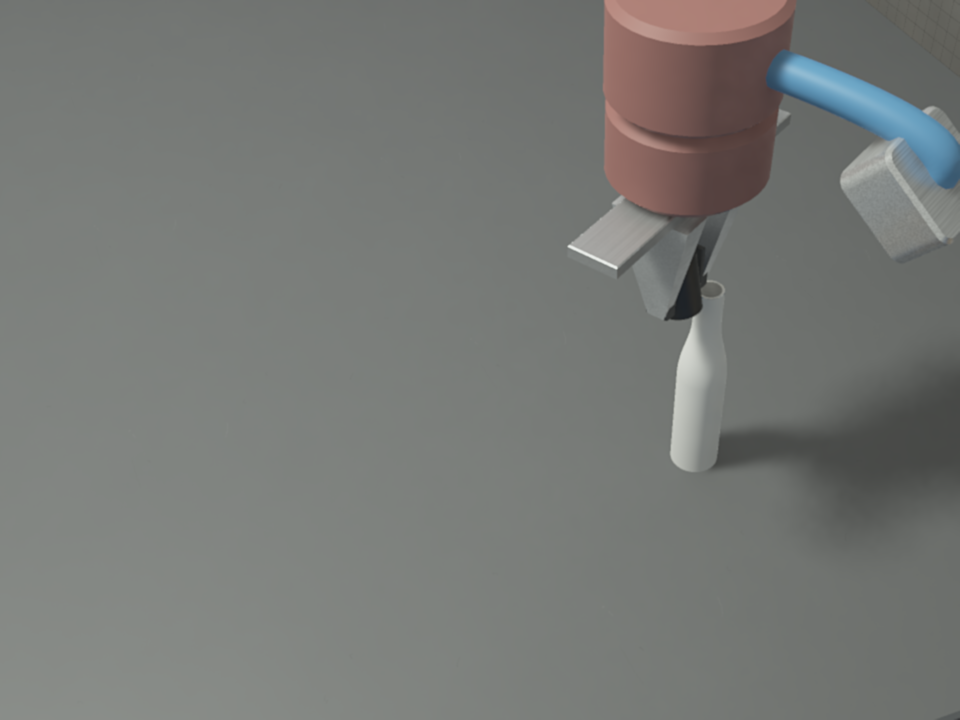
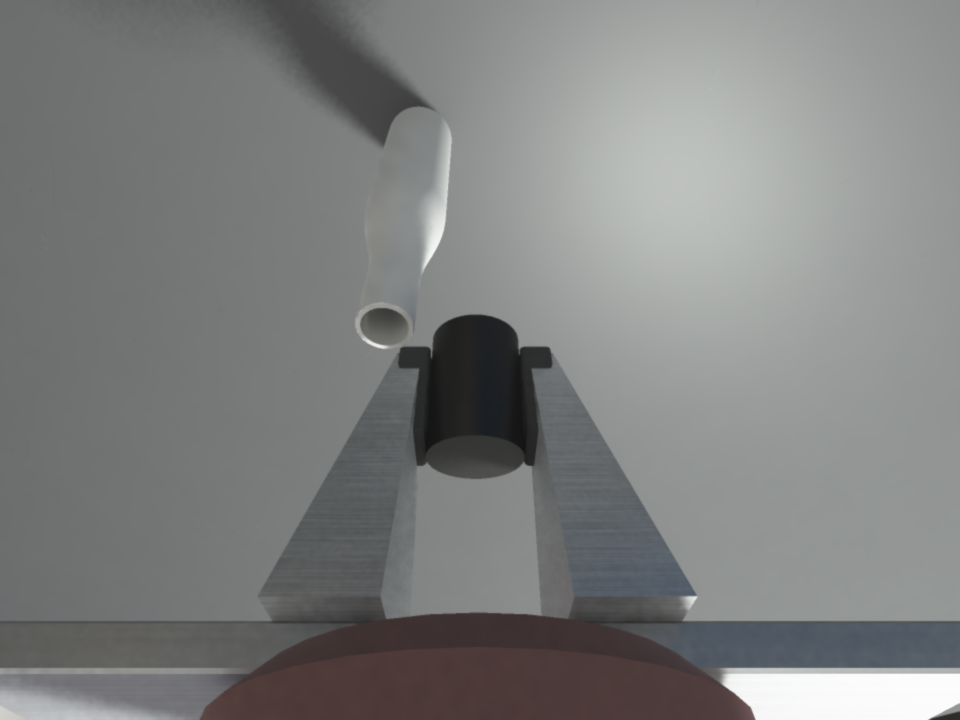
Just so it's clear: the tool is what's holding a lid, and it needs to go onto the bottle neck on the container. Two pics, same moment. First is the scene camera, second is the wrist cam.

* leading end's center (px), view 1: [681, 308]
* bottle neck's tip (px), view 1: [710, 289]
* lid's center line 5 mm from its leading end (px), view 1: [679, 298]
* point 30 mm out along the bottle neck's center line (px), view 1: [715, 236]
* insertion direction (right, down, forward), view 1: [0.06, 0.72, 0.69]
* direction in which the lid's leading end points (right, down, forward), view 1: [0.20, 0.79, 0.58]
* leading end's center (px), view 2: [475, 341]
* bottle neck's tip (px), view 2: [384, 327]
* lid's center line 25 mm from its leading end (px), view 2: [475, 442]
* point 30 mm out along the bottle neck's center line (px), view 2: [364, 432]
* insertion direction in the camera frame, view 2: [0.00, -0.67, 0.74]
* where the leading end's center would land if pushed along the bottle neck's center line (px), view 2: [475, 335]
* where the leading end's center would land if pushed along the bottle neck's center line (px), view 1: [680, 311]
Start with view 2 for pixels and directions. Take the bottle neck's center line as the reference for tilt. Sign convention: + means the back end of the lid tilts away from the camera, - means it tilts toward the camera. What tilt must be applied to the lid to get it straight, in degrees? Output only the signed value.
-11.6
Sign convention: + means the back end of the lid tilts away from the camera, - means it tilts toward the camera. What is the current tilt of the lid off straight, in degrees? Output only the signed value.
+11.6
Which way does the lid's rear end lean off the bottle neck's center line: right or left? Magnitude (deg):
right, 1.0°
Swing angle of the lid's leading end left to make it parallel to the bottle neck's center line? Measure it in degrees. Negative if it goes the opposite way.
-1.0
